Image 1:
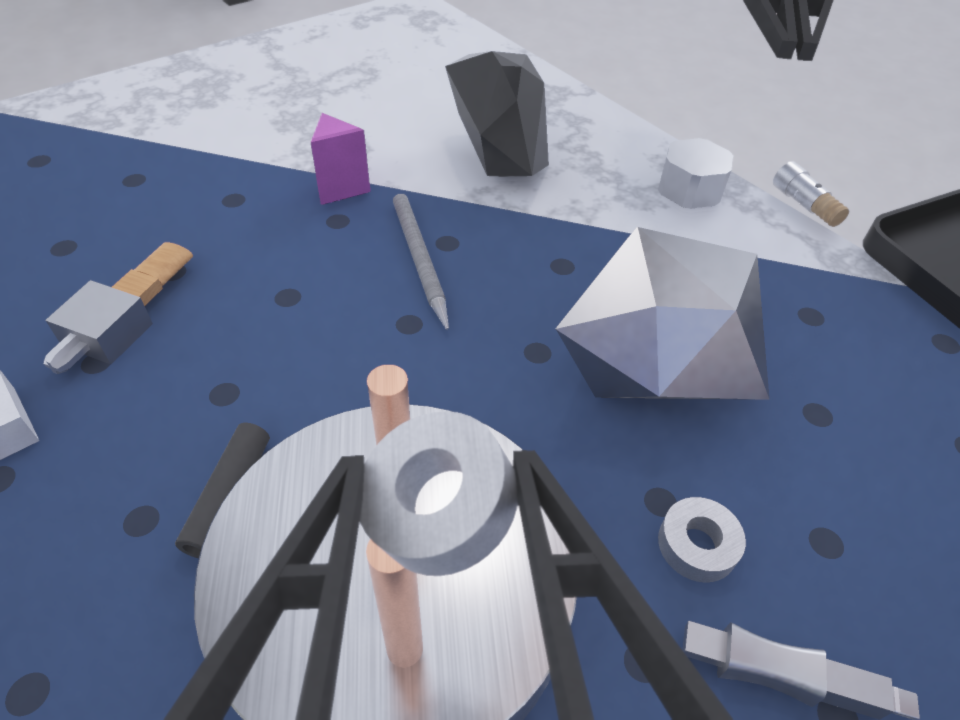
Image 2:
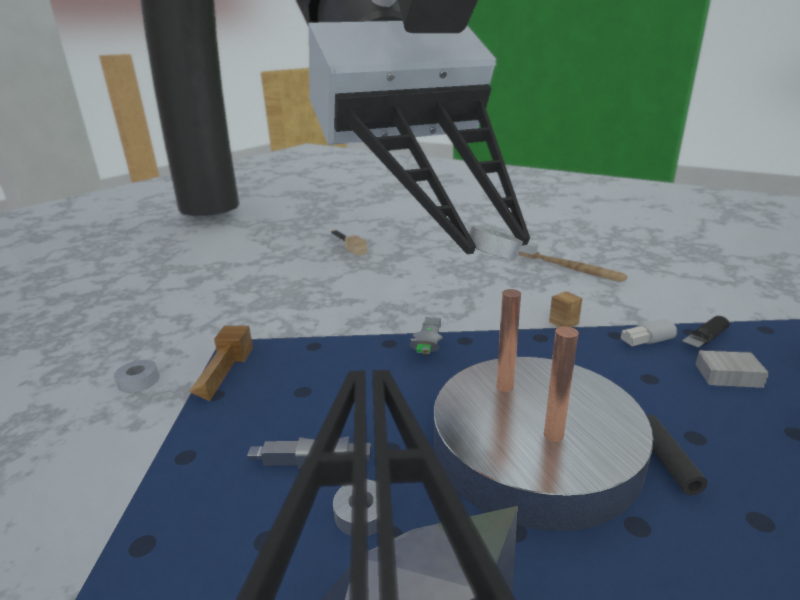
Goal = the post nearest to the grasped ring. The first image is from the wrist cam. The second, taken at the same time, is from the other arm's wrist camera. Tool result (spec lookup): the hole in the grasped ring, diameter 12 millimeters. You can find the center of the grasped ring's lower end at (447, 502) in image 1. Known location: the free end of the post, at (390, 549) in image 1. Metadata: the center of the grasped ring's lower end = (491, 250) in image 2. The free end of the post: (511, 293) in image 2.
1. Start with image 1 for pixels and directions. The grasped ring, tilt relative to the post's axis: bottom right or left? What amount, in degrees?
right, 20.5 deg
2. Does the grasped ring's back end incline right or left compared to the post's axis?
left
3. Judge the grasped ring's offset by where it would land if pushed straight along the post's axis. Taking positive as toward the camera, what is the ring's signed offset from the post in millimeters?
+4.0 mm
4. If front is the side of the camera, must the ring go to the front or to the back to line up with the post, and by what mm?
To the back, 4.0 mm.
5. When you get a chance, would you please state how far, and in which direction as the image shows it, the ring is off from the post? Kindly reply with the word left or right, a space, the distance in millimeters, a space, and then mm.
right 11.4 mm
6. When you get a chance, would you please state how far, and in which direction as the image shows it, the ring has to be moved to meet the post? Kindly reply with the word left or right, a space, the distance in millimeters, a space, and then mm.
left 11.4 mm
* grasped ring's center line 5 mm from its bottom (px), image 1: (436, 490)
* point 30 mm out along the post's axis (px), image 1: (379, 472)
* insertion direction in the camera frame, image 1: [-0.03, 0.65, 0.76]
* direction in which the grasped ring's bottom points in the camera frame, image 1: [0.31, 0.56, 0.76]
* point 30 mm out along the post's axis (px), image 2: (515, 238)
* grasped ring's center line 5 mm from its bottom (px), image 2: (494, 241)
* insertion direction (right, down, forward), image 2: [0.03, 0.90, 0.44]
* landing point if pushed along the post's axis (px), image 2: (489, 294)
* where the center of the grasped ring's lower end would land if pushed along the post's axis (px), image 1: (447, 562)
